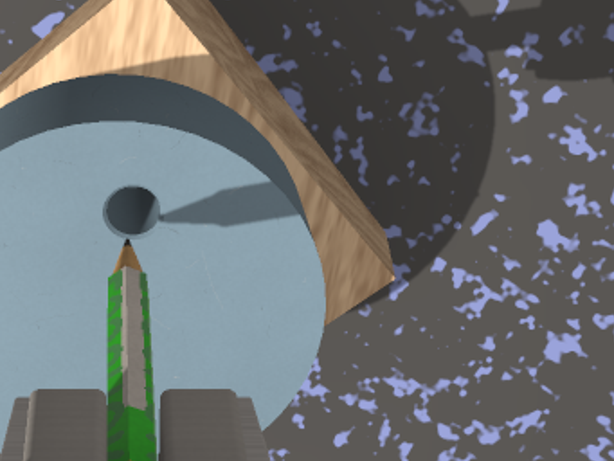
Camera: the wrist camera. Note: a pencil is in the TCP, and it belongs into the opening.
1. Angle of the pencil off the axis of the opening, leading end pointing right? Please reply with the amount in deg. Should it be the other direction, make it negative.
0.0
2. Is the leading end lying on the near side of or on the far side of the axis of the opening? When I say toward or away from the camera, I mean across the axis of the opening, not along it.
far side
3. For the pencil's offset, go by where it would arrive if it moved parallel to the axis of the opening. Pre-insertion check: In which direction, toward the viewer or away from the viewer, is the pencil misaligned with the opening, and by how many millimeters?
Away from the viewer, 2.3 mm
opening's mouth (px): (133, 212)
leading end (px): (127, 240)
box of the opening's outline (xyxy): [106, 187, 160, 236]
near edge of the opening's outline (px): (132, 187)
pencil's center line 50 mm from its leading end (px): (131, 414)
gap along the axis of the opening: 6.1 mm
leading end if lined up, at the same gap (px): (134, 228)
